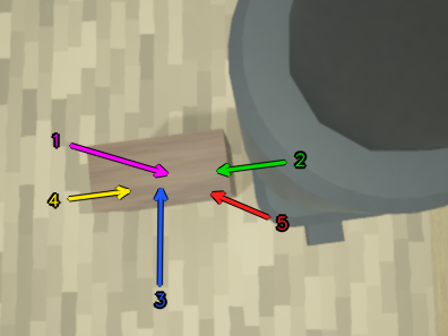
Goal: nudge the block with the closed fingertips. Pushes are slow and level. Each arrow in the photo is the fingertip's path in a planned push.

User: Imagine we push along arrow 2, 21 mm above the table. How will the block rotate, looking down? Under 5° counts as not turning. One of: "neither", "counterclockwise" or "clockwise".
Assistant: neither
